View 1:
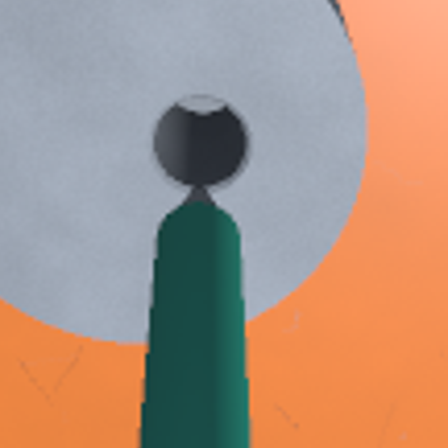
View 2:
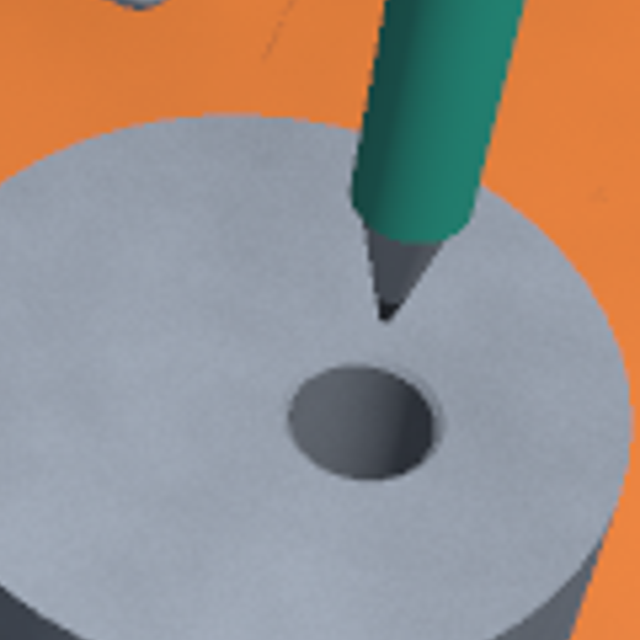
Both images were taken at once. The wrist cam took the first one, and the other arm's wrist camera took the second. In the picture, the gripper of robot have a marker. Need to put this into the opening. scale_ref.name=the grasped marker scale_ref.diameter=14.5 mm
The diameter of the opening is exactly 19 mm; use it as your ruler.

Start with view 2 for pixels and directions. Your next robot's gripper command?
It's lined up and straight, so guide it straight in.
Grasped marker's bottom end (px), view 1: (199, 186)
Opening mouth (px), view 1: (199, 146)
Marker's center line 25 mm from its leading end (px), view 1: (198, 251)
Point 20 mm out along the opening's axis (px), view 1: (198, 190)
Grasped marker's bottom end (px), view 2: (385, 319)
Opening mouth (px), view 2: (363, 416)
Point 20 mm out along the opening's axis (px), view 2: (384, 312)
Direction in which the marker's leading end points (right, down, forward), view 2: [-0.09, 0.57, 0.82]
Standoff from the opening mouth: 18.8 mm
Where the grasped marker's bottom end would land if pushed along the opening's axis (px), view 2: (365, 416)
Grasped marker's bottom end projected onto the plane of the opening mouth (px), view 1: (200, 145)
